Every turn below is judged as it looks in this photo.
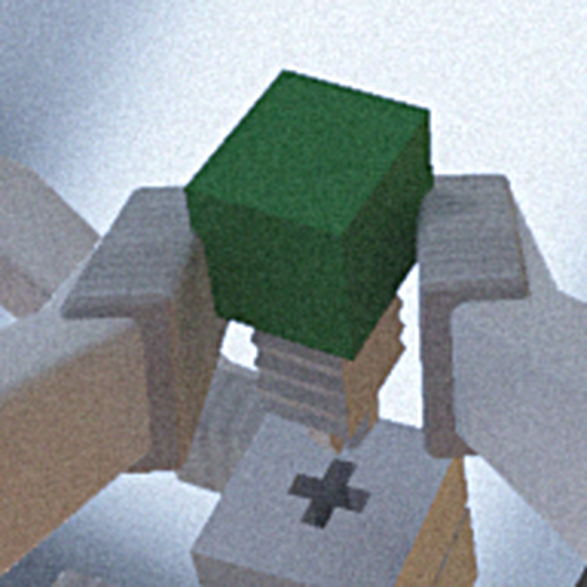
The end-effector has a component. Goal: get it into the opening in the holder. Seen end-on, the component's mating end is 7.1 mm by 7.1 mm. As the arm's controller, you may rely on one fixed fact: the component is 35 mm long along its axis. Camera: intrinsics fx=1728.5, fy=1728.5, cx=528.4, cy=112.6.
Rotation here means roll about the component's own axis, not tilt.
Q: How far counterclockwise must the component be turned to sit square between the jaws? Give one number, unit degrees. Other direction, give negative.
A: 26
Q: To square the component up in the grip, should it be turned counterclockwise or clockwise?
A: counterclockwise
